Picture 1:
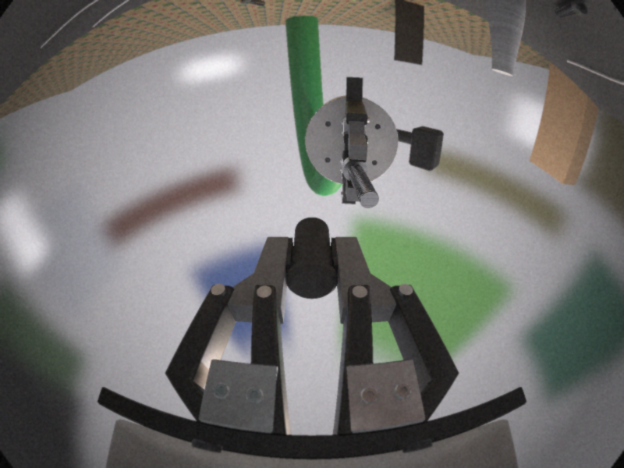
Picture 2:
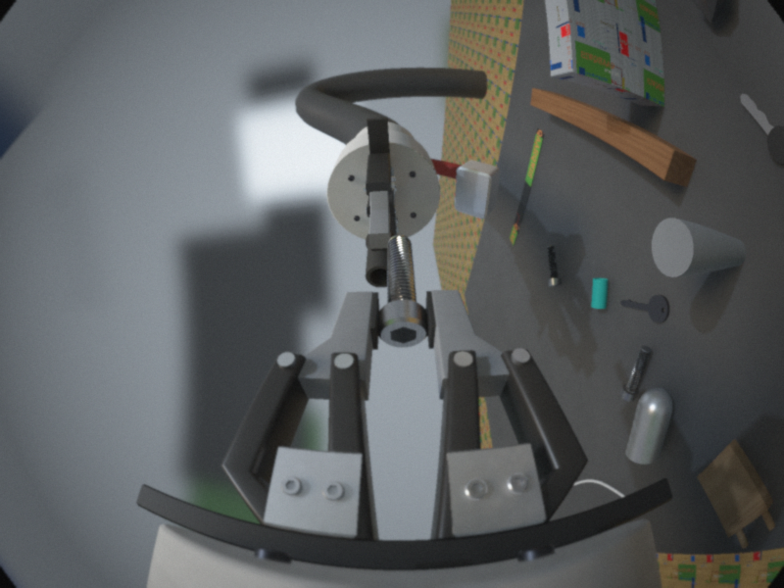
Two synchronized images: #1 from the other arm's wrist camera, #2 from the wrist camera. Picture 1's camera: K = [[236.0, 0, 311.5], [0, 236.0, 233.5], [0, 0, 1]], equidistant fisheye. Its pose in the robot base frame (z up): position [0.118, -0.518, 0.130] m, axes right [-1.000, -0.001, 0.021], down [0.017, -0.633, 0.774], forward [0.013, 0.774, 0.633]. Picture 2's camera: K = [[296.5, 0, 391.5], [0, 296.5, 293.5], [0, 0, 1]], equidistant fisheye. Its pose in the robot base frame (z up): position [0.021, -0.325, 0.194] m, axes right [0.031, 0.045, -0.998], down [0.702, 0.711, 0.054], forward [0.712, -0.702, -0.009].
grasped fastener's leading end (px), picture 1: (369, 200)
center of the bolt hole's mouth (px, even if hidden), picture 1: (312, 230)
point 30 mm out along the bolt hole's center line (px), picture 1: (312, 198)
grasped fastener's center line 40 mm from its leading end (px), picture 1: (354, 169)
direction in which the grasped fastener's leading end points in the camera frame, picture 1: [0.02, 0.60, -0.80]
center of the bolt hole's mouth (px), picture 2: (380, 277)
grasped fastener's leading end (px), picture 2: (399, 244)
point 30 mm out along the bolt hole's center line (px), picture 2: (379, 324)
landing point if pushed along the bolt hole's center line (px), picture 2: (398, 229)
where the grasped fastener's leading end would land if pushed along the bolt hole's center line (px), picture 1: (374, 212)
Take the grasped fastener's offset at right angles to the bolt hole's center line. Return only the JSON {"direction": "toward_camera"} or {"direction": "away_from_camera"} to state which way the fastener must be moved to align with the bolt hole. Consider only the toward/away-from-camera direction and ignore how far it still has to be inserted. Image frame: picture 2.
{"direction": "away_from_camera"}
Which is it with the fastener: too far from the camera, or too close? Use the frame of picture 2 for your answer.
Too close to the camera, 28 mm.
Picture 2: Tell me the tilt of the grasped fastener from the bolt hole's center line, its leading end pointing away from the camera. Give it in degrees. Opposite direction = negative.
-1.3
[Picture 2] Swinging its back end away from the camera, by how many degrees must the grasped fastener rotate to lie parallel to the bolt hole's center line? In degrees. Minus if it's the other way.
-1.3
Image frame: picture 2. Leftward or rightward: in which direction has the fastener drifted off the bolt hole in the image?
Rightward
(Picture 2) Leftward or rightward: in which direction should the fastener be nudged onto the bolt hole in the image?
Leftward
